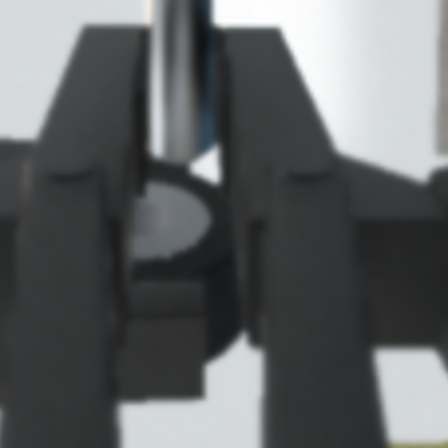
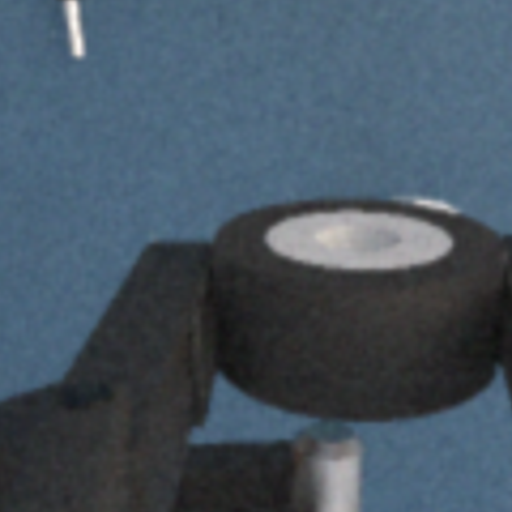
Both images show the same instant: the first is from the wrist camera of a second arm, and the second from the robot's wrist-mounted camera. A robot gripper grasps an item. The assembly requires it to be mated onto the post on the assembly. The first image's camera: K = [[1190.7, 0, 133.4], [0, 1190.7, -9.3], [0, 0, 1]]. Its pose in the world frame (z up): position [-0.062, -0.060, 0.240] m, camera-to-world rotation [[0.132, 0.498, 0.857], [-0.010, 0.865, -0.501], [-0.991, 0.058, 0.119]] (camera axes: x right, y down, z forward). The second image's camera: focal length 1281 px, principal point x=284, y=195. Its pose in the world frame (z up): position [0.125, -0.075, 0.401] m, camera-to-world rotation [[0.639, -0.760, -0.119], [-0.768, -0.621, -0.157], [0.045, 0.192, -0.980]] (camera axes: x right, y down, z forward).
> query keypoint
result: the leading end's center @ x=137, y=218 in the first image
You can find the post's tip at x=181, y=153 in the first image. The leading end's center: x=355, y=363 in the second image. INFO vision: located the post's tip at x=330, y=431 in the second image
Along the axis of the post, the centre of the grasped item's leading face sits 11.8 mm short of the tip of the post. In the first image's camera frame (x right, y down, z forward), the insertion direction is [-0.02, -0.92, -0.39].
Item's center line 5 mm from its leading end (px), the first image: x=137, y=248
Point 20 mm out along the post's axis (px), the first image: x=182, y=274
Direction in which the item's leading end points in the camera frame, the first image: [-0.01, -0.93, -0.36]
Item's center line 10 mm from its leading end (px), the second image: x=357, y=280
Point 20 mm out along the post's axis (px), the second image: x=340, y=276
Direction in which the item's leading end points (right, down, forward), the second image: [-0.01, 0.96, 0.27]
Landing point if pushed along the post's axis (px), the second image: x=348, y=456
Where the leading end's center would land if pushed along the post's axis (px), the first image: x=135, y=145
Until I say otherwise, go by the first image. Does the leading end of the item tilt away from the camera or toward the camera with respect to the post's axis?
Away
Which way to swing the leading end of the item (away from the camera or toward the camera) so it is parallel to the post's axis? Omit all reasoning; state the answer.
Toward
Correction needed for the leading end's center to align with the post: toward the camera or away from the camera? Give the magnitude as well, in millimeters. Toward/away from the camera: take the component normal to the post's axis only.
2.2 mm toward
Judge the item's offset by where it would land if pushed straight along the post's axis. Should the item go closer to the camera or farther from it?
Closer
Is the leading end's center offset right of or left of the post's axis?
Left
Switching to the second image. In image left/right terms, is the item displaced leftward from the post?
No
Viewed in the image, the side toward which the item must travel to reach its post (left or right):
Left
